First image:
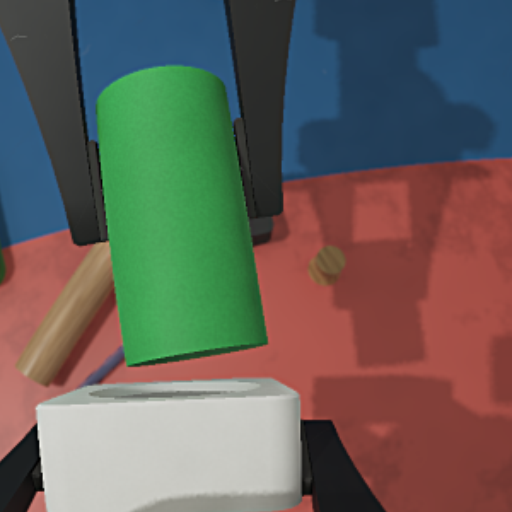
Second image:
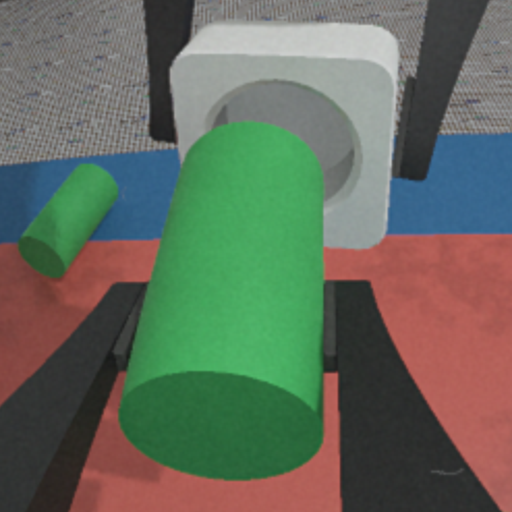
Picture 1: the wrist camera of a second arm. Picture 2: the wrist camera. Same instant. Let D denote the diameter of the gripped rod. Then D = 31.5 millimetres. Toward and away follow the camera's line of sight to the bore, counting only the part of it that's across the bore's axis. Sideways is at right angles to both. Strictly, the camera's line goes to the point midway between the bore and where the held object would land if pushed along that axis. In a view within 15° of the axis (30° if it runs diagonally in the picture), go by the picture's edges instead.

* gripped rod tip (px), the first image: [197, 355]
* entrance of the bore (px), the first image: [175, 388]
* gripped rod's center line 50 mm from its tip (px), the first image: [166, 145]
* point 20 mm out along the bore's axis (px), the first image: [171, 294]
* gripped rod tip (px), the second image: [251, 183]
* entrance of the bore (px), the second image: [279, 155]
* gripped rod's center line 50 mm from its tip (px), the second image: [227, 368]
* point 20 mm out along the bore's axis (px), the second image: [261, 206]
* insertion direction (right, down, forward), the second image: [0.10, -0.63, 0.77]
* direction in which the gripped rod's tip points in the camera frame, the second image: [-0.02, -0.69, 0.73]
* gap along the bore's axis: 6.8 mm
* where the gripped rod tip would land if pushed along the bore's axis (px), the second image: [257, 167]
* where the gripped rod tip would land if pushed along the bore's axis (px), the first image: [198, 386]
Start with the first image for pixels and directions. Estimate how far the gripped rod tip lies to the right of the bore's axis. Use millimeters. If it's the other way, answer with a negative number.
5.2
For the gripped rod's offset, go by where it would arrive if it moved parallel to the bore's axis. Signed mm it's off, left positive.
-5.2 mm
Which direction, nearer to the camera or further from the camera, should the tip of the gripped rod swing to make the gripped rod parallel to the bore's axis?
further
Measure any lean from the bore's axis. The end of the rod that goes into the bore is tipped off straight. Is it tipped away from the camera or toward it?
toward
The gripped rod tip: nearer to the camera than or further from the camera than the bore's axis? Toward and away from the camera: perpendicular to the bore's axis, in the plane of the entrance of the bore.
further
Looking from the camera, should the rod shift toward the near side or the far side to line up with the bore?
Near side
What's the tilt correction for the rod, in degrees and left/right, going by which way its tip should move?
7° left
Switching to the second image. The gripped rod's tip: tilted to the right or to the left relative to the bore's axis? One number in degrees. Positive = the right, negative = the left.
-8
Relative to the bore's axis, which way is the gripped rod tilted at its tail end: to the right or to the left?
right
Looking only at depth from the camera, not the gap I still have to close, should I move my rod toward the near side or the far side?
Toward the near side.
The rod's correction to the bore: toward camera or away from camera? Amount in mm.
Toward camera, 4.9 mm.
